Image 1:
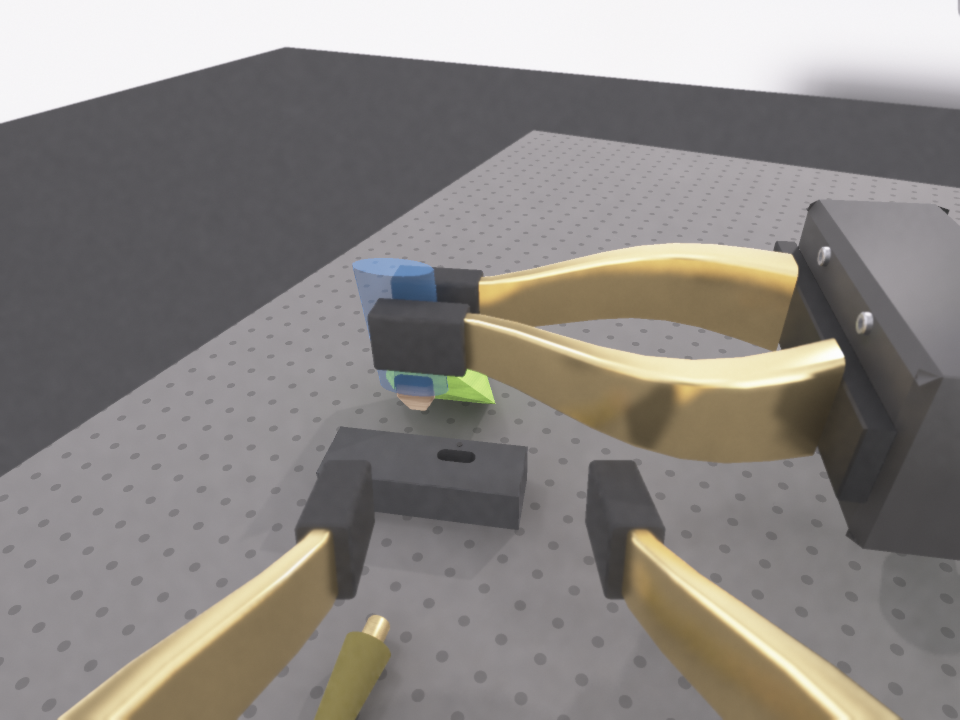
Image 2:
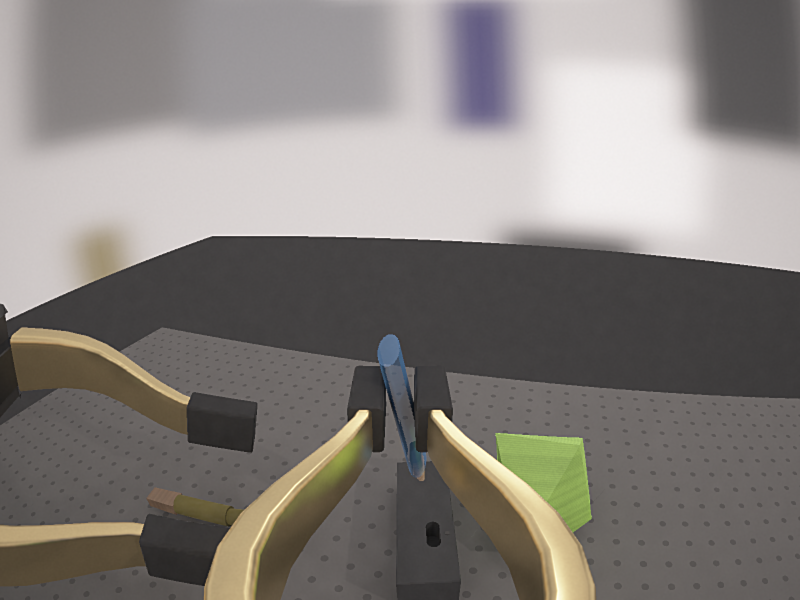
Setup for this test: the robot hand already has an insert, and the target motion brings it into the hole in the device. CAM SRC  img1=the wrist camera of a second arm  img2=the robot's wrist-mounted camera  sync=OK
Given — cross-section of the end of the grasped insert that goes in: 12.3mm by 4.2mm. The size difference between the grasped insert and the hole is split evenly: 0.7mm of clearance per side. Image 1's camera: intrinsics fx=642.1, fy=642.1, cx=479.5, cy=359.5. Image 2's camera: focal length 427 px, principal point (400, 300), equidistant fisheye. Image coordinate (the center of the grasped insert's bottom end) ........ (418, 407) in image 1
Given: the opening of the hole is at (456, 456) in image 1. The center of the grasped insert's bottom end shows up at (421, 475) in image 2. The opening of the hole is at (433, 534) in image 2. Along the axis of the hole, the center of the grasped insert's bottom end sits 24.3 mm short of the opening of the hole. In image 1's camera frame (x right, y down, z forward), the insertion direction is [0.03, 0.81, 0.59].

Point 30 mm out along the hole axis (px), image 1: (451, 388)
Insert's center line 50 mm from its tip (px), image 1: (396, 287)
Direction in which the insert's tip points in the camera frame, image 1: [0.05, 0.69, 0.72]
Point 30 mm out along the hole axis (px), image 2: (434, 484)
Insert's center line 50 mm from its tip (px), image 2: (393, 367)
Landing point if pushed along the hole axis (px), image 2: (421, 515)
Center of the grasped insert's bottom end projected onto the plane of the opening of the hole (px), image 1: (424, 461)

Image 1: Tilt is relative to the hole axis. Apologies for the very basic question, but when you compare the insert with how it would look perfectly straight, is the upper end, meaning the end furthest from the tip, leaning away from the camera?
No

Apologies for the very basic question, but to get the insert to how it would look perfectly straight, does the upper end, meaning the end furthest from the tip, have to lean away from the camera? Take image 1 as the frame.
Yes

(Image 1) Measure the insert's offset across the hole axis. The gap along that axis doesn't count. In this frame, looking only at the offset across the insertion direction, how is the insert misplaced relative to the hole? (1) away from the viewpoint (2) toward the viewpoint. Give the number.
2

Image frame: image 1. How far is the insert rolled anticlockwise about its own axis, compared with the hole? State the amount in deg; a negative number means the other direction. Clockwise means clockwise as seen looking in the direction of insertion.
-0.3

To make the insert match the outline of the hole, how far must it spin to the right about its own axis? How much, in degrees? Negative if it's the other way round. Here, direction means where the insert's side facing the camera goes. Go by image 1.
0.3

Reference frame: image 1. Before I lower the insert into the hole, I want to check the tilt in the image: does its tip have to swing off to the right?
No

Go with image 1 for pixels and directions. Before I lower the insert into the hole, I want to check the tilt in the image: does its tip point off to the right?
Yes
